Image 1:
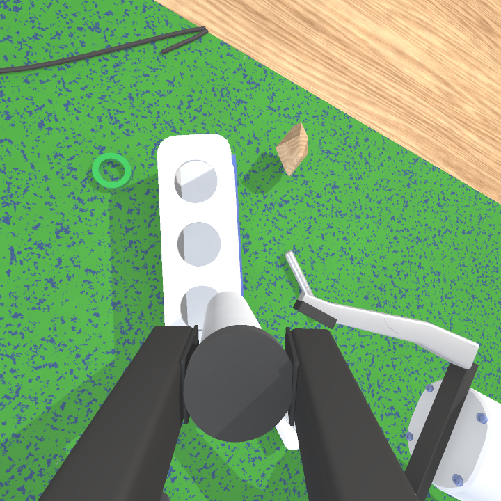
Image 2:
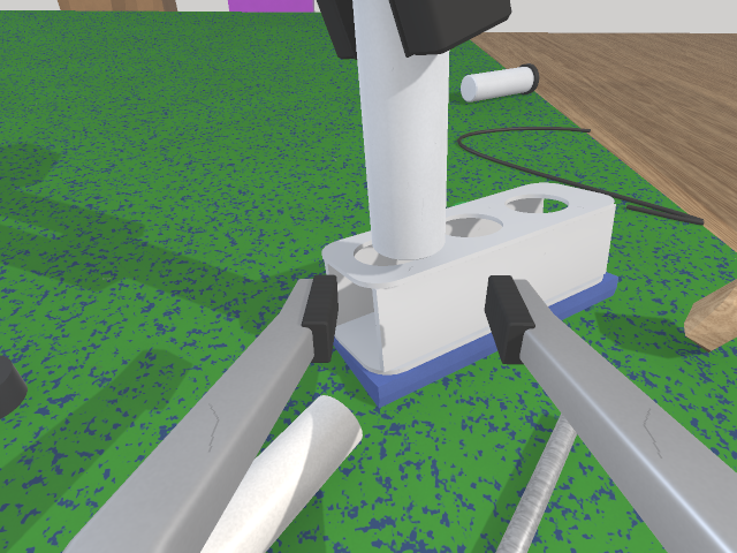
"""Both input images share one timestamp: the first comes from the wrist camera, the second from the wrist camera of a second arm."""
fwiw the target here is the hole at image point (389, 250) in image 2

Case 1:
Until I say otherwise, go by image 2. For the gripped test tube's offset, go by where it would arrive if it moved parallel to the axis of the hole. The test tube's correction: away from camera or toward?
Away from the camera.
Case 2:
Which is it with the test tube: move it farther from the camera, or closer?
Move it farther from the camera, 14.8 mm.
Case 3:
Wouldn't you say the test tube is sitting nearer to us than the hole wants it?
Yes
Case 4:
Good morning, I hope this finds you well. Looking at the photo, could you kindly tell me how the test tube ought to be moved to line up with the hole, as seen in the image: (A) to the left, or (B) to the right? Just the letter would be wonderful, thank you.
A
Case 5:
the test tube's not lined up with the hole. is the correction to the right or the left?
to the left
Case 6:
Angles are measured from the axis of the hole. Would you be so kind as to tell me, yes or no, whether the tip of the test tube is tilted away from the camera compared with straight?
Yes
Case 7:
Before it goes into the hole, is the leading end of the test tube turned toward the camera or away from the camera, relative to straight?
away
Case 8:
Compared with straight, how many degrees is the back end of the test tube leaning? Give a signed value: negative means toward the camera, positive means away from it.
-8°
